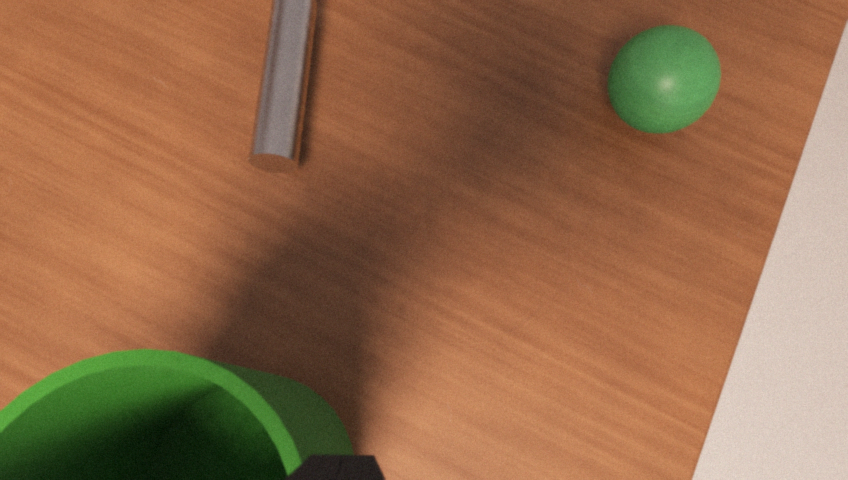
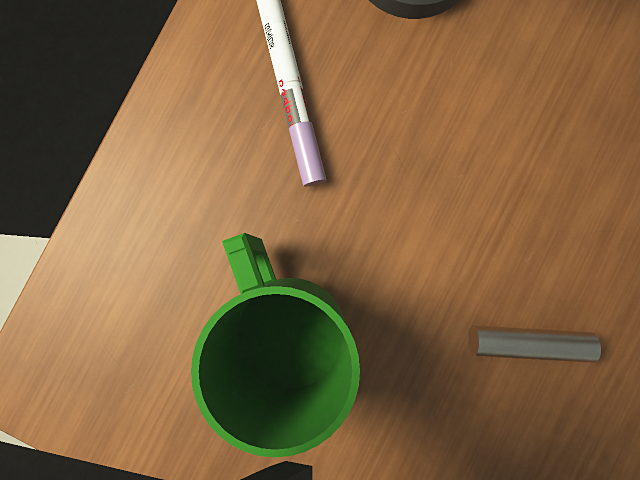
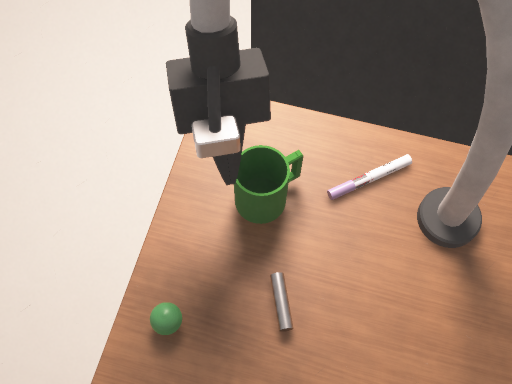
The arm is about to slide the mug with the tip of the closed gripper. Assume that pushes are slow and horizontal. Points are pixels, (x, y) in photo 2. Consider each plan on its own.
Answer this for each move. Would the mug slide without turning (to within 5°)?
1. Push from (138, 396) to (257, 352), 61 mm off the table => Yes
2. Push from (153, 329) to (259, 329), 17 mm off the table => Yes
